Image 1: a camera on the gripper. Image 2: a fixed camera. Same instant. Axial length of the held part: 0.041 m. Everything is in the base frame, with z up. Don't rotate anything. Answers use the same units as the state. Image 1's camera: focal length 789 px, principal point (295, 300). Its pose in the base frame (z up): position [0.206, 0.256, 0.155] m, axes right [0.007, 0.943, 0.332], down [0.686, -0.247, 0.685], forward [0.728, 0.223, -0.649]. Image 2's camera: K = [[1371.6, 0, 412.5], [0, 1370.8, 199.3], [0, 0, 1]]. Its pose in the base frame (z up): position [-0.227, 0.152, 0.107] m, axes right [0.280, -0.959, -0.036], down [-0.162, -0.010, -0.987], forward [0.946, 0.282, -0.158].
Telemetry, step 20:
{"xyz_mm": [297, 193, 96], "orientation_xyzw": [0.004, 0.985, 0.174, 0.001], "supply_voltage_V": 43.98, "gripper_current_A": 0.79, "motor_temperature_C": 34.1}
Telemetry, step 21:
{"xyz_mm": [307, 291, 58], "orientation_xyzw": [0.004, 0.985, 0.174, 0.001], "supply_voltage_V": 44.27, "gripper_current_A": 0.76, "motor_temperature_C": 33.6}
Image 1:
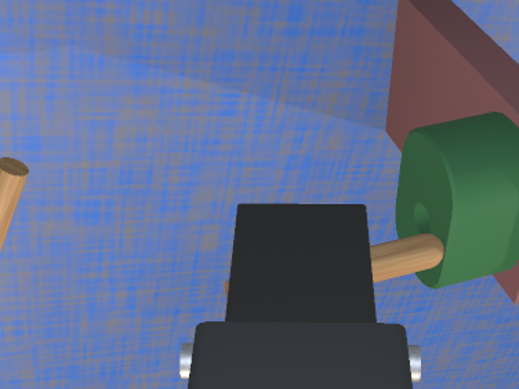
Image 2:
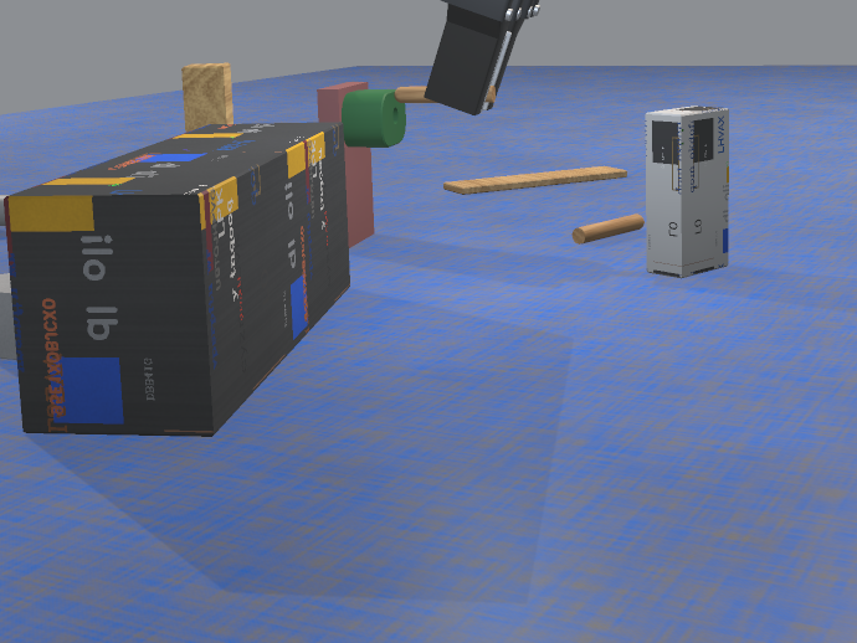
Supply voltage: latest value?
44.27 V

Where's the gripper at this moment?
[307, 291, 58]
